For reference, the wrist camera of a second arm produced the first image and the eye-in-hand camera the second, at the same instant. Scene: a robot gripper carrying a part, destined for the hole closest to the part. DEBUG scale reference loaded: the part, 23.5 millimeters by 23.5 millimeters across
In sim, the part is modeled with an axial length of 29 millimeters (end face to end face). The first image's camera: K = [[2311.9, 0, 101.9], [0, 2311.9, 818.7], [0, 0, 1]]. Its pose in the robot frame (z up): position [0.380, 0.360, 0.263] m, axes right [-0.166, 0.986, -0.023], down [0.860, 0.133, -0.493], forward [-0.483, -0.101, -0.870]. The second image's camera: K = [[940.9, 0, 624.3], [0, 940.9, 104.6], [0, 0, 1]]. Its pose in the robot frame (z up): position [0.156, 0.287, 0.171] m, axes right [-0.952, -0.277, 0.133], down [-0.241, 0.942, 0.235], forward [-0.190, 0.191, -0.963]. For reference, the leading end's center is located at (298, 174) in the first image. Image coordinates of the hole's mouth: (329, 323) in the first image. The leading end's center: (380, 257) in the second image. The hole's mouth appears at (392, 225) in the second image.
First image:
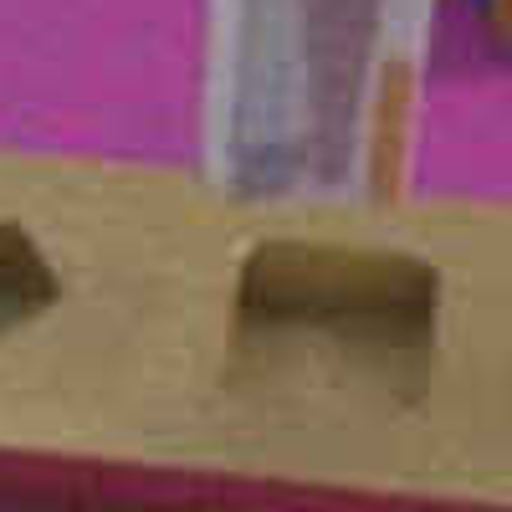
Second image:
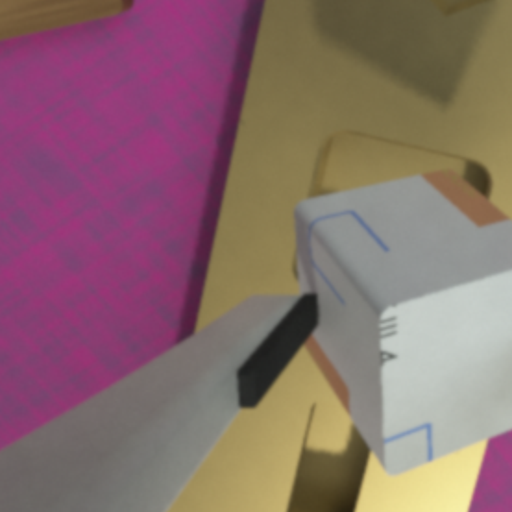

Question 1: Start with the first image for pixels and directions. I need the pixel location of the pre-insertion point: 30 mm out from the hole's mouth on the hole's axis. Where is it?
(344, 165)
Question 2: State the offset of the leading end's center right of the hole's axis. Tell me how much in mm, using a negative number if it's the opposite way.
-6
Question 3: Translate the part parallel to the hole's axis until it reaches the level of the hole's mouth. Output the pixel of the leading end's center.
(288, 319)
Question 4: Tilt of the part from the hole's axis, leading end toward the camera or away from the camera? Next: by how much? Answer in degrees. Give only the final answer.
Toward, 29.5°
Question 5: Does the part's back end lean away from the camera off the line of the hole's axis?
Yes
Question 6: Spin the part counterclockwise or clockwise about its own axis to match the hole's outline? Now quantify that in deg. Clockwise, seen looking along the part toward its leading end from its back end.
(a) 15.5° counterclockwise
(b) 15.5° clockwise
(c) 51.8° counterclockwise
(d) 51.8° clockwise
b
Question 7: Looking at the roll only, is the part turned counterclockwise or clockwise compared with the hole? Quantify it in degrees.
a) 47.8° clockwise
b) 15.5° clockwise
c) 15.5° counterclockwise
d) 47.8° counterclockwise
c
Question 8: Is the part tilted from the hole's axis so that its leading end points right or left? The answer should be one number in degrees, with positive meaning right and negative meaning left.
-1.7
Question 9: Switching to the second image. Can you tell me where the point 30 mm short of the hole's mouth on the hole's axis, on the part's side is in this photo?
(370, 301)
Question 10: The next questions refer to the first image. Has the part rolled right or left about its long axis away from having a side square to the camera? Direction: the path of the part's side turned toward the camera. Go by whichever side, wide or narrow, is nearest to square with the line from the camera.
Right
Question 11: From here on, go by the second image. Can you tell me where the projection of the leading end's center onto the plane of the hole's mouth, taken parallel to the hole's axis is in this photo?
(399, 194)
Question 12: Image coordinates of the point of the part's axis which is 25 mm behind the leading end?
(460, 347)
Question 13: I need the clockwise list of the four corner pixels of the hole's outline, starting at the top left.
(327, 129), (493, 168), (453, 315), (292, 282)
